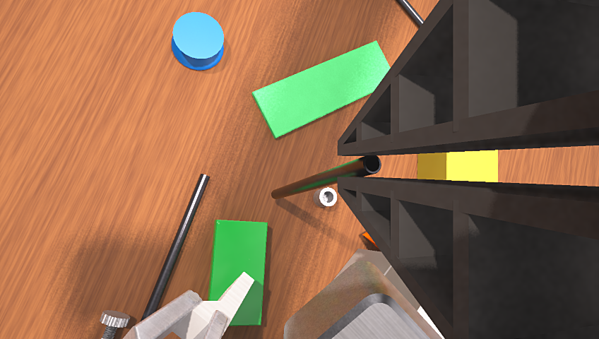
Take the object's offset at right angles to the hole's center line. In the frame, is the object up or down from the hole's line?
It's up from the line in the frame.
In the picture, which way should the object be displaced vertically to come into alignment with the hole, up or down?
Down
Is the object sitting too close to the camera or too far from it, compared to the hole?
Too close
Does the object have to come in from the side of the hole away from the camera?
No
